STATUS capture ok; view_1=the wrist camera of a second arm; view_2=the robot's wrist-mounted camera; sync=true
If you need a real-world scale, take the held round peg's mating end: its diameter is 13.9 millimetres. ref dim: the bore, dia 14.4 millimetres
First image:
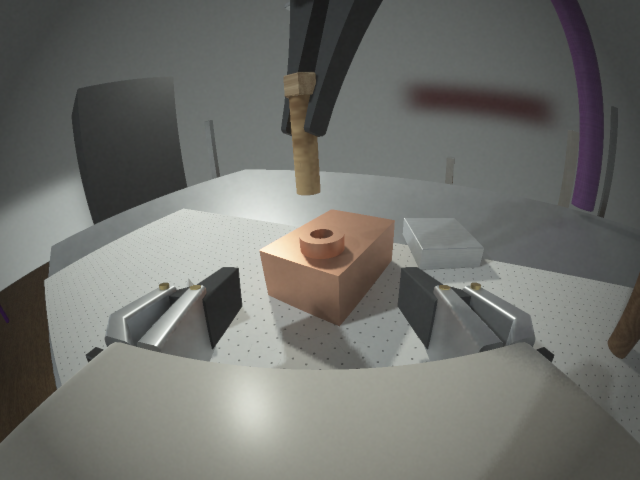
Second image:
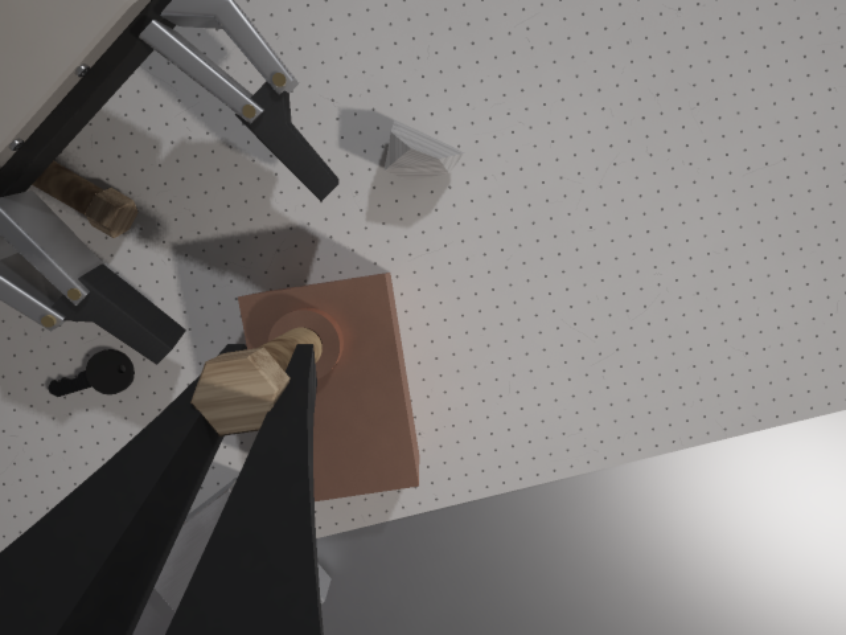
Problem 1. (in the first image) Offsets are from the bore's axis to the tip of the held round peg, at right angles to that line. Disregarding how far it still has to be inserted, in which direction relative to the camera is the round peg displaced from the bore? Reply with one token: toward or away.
away

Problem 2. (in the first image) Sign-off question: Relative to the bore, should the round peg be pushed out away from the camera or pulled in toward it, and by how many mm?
In toward the camera, 1 mm

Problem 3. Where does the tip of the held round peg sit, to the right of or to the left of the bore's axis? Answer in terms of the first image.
Left
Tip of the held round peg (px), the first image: (308, 192)
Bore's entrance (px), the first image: (321, 233)
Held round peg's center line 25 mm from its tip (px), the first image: (305, 149)
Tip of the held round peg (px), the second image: (301, 348)
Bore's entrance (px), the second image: (303, 346)
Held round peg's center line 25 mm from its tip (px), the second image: (282, 361)
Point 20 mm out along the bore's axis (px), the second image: (291, 355)
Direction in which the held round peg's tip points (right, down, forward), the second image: [0.00, -0.10, 0.99]
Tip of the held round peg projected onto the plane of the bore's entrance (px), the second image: (316, 337)
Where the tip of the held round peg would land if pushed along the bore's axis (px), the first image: (311, 233)
